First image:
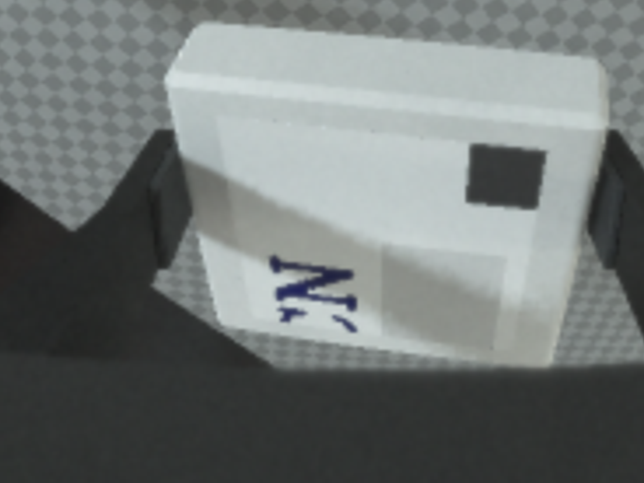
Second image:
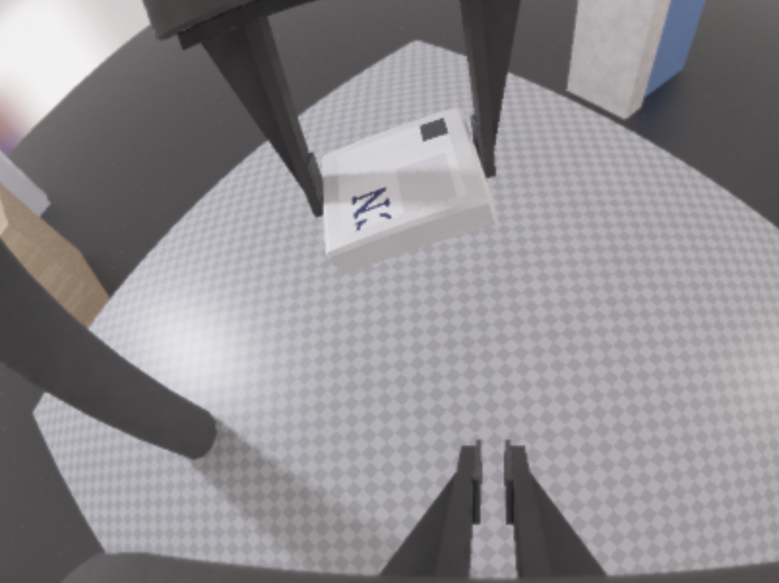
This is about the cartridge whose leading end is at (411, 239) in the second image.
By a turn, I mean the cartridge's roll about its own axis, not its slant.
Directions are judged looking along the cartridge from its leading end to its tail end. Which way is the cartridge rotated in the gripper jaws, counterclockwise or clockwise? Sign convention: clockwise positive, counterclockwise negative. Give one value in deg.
-9.2

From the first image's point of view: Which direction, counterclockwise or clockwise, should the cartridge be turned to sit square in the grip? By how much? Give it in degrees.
counterclockwise, 9.2°

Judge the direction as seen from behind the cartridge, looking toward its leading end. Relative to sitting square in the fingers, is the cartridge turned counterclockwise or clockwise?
clockwise
